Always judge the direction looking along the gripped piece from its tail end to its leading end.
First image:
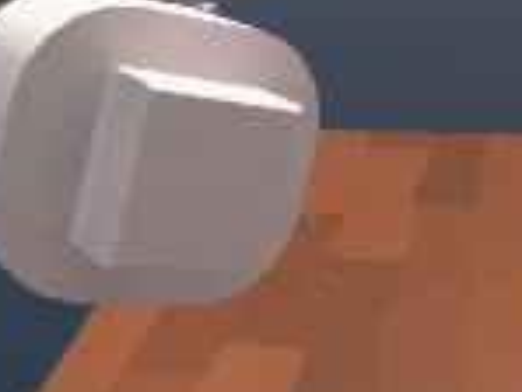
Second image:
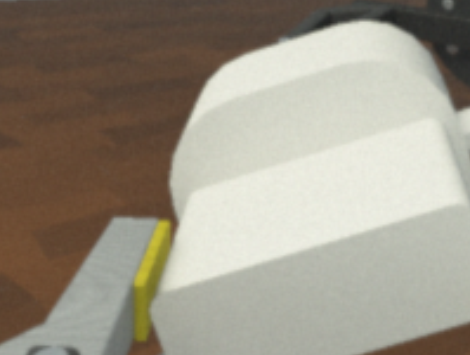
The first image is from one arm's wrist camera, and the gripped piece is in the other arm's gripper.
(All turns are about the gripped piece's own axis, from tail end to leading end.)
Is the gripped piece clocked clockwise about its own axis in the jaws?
no

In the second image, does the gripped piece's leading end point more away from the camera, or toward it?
away
